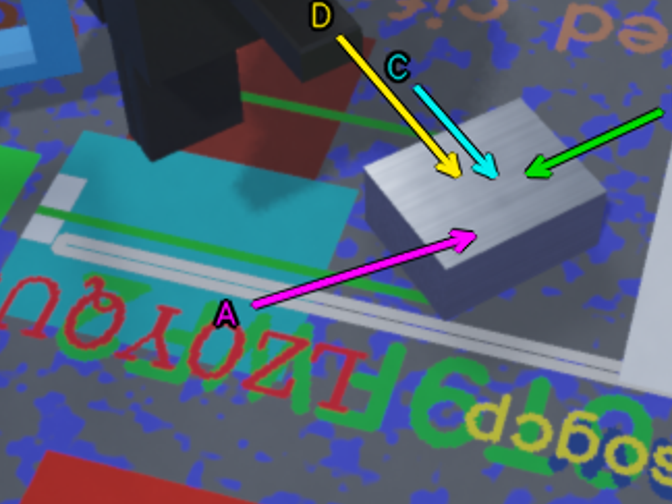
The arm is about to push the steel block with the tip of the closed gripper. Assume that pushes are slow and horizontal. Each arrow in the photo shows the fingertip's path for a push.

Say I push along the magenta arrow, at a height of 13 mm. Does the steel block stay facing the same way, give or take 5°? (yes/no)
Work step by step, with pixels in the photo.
The push goes from [255, 304] to [471, 236].
In the photo, it goes mostly right.
The center of mass is at [483, 206]. Projected to the push's height, it's at [484, 193].
The push's line passes below the center of mass.
Pushing right, below the center of mass, turns it counterclockwise.
Answer: no
